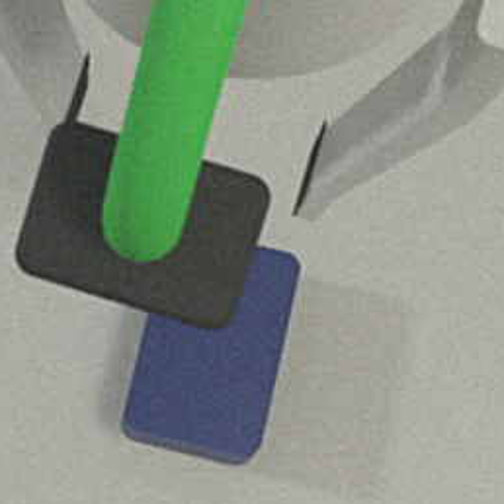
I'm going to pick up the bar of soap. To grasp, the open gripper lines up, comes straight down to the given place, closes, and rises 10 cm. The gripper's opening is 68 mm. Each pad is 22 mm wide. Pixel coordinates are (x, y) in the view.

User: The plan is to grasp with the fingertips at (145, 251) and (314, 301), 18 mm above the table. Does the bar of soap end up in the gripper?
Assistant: Yes
